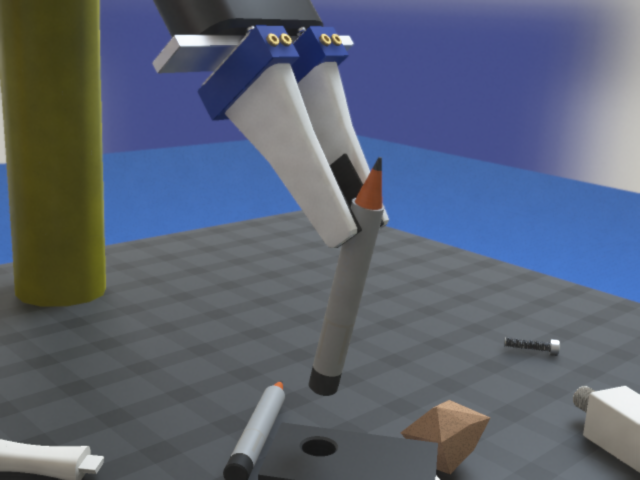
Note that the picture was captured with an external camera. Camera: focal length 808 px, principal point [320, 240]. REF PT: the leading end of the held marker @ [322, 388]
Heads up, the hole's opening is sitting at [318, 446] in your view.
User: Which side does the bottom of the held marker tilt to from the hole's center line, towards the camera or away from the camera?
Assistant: away
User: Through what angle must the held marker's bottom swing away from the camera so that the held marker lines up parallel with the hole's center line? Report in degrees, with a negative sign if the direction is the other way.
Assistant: -6.8
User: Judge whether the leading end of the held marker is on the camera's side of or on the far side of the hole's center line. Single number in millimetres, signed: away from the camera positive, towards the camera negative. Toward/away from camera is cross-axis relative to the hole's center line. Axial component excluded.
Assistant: 7.4
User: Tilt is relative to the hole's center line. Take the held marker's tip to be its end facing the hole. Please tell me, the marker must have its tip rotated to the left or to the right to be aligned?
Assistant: To the right.
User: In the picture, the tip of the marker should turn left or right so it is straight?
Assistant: right
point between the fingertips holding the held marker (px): [360, 236]
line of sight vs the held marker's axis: 57.1 deg
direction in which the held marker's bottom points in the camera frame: [-0.20, 0.90, 0.39]
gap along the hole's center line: 27.4 mm
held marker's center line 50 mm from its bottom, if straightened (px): [327, 292]
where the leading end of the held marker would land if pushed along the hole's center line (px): [319, 438]
